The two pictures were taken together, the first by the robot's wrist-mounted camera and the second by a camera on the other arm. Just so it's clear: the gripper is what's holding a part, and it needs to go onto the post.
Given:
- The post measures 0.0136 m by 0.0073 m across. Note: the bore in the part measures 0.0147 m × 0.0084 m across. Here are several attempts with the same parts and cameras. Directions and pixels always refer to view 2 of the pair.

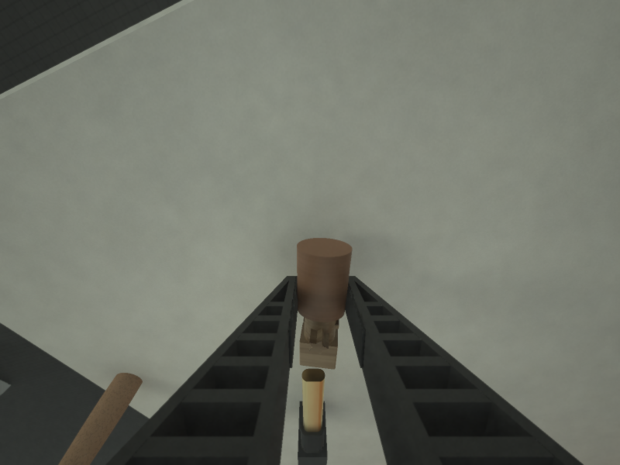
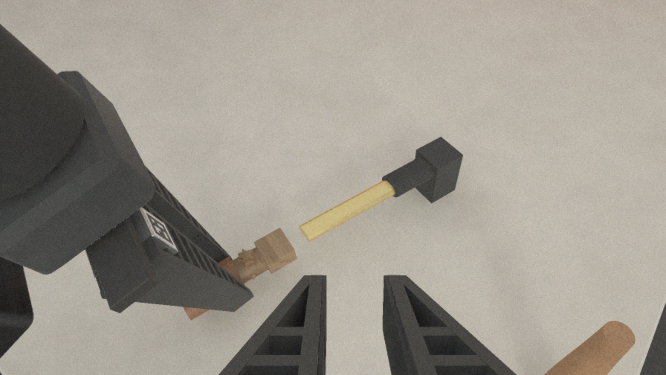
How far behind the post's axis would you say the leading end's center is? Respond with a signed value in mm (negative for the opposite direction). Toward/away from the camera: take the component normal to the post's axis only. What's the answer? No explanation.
5.6
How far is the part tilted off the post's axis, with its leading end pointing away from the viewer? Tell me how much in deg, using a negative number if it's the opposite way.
-3
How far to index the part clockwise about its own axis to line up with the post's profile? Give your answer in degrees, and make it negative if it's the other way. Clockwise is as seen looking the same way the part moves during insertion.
-6
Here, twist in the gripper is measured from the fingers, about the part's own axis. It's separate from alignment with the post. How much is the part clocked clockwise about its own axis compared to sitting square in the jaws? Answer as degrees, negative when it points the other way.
6
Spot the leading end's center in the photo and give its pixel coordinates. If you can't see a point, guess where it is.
x=288, y=243
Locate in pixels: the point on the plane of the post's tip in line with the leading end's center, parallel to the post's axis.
x=302, y=235
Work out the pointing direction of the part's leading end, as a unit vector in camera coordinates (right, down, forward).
[0.84, -0.46, 0.27]

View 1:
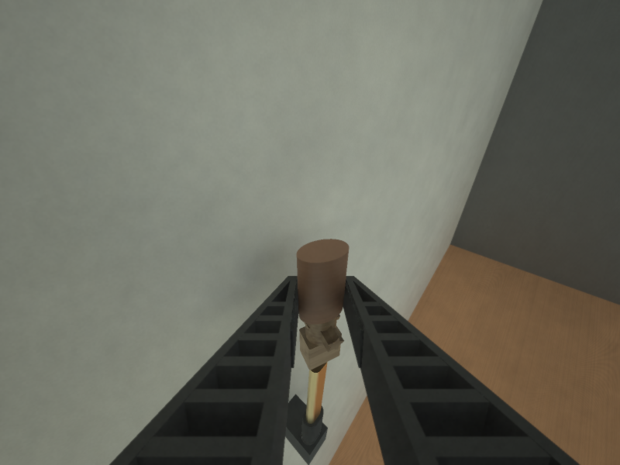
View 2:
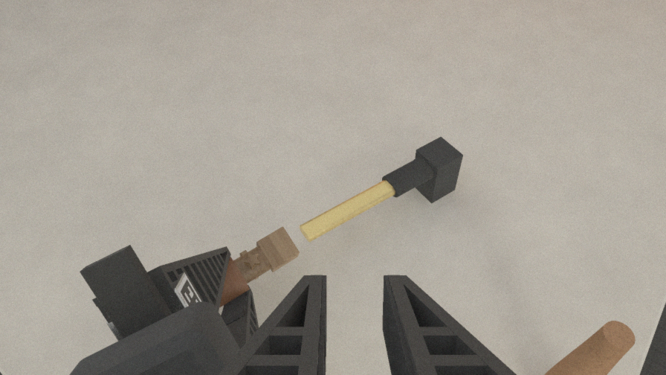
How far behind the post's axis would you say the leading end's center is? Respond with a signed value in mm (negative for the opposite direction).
0.2
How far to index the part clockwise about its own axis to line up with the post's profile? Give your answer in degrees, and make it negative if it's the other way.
-23
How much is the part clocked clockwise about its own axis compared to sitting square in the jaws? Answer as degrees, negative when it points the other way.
-26
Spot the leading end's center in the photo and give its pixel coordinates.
x=290, y=241
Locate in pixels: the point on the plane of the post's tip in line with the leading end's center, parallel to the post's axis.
x=304, y=234
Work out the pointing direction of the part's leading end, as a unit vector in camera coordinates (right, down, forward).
[0.82, -0.48, 0.32]

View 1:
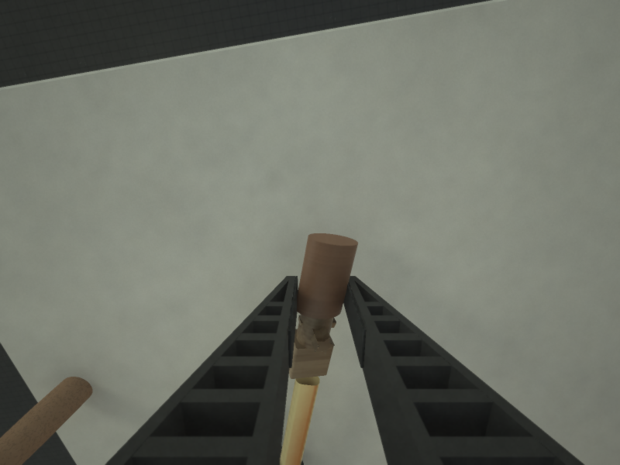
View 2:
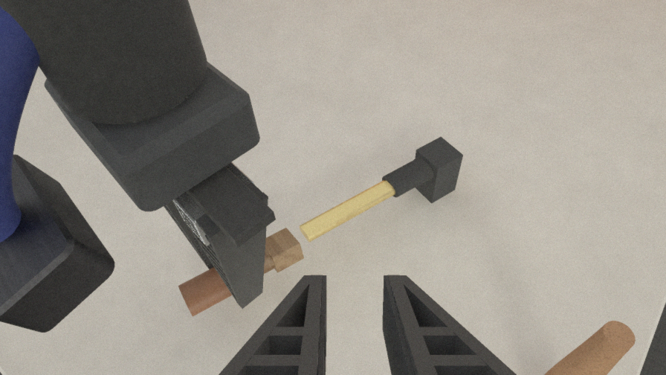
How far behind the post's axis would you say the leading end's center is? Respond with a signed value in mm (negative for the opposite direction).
-1.2
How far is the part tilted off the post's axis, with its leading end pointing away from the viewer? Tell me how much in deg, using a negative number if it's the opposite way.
1
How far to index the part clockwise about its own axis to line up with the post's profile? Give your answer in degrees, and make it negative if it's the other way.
14
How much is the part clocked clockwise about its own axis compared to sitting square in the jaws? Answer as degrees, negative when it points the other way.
-15
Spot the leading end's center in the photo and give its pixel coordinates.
x=295, y=242
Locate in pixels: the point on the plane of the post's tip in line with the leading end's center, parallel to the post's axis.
x=306, y=236
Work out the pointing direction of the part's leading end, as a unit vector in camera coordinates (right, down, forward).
[0.84, -0.42, 0.33]

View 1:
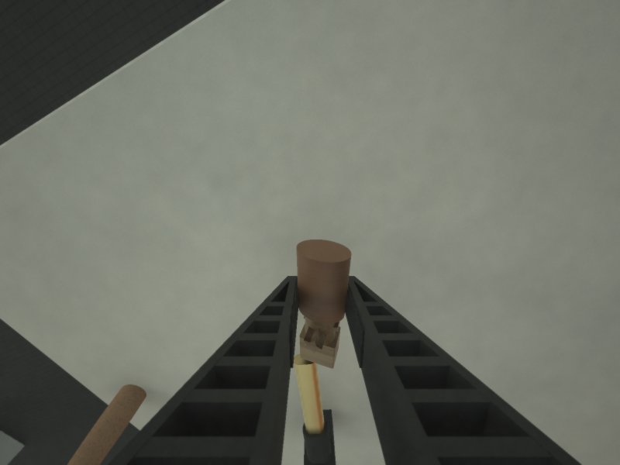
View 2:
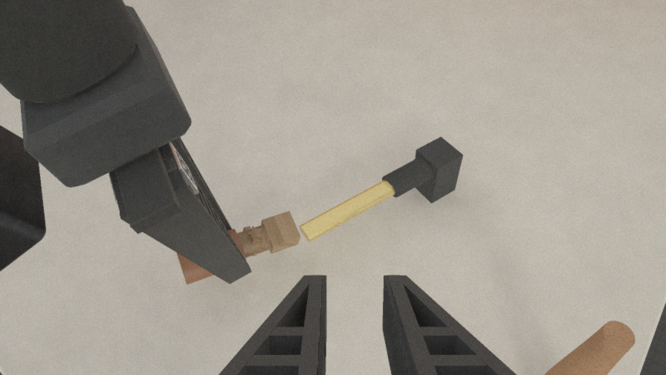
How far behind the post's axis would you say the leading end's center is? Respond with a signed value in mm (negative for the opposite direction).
6.1
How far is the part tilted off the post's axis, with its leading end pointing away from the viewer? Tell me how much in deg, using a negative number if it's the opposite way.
3
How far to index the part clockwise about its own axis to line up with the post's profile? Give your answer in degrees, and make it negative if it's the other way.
-19
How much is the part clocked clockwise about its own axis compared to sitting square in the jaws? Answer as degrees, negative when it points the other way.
19
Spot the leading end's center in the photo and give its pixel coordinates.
x=293, y=227
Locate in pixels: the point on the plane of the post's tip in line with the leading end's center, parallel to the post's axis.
x=297, y=225
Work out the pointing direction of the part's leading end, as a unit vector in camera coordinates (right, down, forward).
[0.89, -0.28, 0.37]
